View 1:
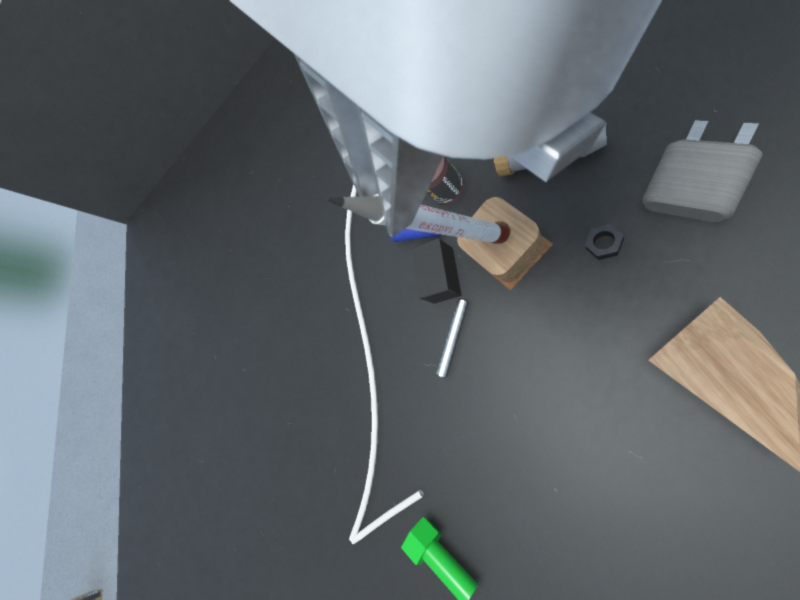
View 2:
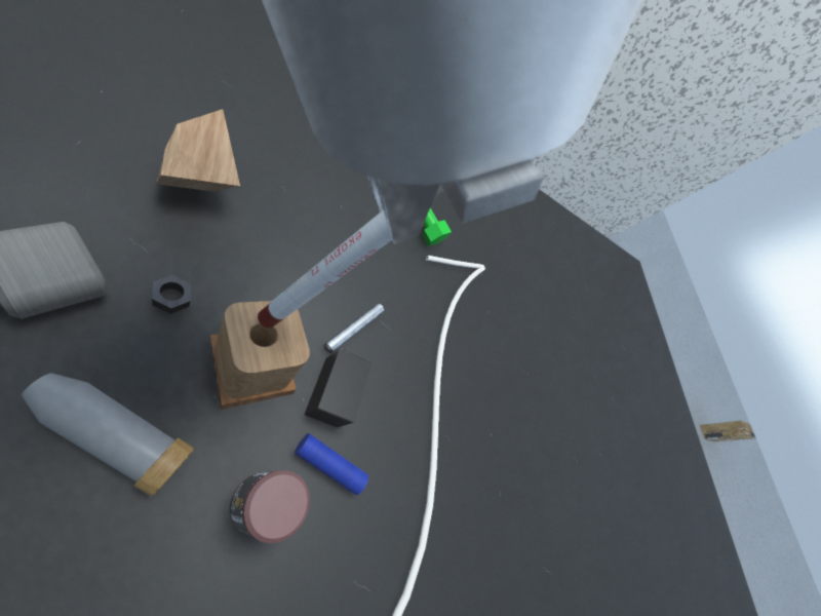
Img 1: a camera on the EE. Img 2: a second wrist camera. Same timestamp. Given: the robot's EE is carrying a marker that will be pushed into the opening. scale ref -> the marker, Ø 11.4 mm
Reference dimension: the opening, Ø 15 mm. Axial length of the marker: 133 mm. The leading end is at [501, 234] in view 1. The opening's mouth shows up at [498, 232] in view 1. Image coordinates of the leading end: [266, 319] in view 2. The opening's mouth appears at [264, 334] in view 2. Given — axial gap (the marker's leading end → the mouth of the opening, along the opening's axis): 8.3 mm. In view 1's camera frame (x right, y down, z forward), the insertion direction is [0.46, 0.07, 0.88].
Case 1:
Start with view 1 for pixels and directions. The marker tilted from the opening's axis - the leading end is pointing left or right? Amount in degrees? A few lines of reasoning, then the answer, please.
Leading end at [501, 234]
50 mm back along its center line: [458, 225]
If it were straight, that would be at [482, 210]
The difference has a component of 24.8 px left
At about 1.93 px/mm, that's 24.8 / 1.93 = 12.8 mm
Its back end leans asin(12.8 / 50) = 15° that way, so its leading end points right
So: 15° right
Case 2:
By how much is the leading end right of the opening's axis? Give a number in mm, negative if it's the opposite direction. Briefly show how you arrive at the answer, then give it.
Leading end at [501, 234], opening at [498, 232]
Gap along the axis ≈ 8.3 mm
Pushed straight in, it lands at [503, 237]
Its miss has a component of 5.4 px right
Scale that way ≈ 1.57 px/mm
Offset = 5.4 / 1.57 = 3.4 mm
So: 3.4
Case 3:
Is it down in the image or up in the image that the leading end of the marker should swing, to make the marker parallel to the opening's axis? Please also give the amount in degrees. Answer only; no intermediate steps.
6° down
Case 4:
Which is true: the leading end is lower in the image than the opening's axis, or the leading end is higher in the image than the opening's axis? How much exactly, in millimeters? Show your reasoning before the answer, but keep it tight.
Leading end at [501, 234], opening at [498, 232]
Gap along the axis ≈ 8.3 mm
Pushed straight in, it lands at [503, 237]
Its miss has a component of 6.0 px down in the image
Scale that way ≈ 1.49 px/mm
Offset = 6.0 / 1.49 = 4.0 mm
So: 4.0 mm lower
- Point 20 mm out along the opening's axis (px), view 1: [491, 224]
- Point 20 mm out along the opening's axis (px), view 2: [272, 317]
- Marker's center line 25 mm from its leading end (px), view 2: [290, 300]
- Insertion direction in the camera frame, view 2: [-0.51, 0.51, 0.69]
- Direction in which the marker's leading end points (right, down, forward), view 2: [-0.73, 0.41, 0.54]
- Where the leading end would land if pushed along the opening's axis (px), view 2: [263, 326]
